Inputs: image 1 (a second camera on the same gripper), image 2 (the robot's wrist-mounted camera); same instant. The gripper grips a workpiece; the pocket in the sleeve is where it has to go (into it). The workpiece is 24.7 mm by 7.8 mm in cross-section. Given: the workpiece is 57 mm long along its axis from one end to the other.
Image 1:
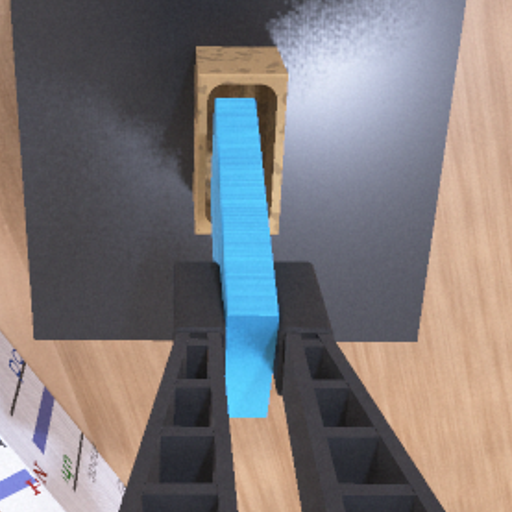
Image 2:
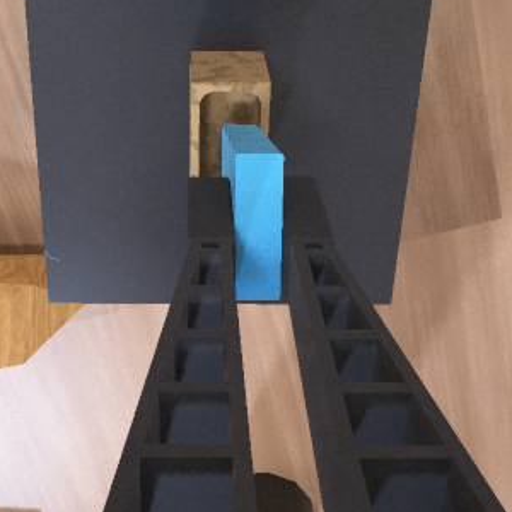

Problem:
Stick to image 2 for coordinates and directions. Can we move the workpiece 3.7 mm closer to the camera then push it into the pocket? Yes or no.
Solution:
No. Swing the workpiece's tail end 2.1° left and 17.4° farther from the camera, pivoting on its leading end. Then make that move, and slide it straight in.
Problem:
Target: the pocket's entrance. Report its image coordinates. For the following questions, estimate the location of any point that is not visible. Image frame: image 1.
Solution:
(240, 158)
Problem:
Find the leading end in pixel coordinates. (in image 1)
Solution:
(231, 150)
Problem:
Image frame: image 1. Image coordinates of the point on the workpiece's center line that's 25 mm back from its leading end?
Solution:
(238, 234)
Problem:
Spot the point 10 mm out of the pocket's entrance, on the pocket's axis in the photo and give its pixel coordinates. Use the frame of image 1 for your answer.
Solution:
(243, 175)
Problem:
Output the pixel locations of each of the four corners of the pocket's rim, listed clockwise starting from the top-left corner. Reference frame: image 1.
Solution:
(207, 83), (278, 84), (270, 227), (204, 226)
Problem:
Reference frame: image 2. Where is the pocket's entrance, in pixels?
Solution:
(229, 154)
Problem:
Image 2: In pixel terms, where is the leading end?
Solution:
(238, 178)
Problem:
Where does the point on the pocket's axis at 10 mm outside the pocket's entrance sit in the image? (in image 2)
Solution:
(230, 172)
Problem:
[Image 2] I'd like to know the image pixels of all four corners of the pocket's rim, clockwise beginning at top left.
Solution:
(199, 91), (262, 91), (256, 213), (198, 212)
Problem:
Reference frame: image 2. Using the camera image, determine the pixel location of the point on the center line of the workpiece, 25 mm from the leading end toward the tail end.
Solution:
(245, 196)
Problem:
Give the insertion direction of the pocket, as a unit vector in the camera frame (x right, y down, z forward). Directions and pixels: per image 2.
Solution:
[0.00, -0.46, 0.89]
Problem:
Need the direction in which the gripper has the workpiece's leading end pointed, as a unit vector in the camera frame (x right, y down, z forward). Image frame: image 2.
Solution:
[0.00, -0.17, 0.98]
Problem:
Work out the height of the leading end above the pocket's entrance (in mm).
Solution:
5.5
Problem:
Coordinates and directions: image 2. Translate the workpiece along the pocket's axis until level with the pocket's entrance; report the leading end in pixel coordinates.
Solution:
(237, 167)
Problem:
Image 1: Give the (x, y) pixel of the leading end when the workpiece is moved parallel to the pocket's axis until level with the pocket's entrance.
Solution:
(230, 141)
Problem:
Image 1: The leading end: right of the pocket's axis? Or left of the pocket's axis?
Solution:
left
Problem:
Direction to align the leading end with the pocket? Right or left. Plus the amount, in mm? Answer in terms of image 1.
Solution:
1.4 mm right
